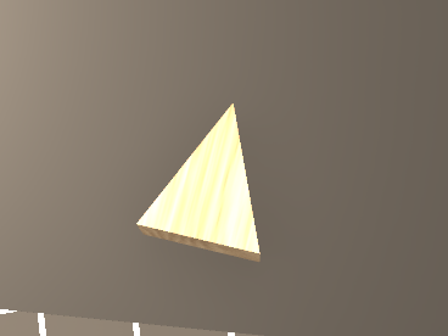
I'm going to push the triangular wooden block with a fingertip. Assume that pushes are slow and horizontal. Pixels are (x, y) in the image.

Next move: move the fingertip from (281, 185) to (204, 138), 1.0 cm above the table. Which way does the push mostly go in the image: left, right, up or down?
left

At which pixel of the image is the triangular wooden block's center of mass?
(211, 198)

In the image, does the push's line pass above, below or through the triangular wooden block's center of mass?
Above it

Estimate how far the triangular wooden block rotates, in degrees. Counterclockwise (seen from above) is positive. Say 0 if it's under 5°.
33
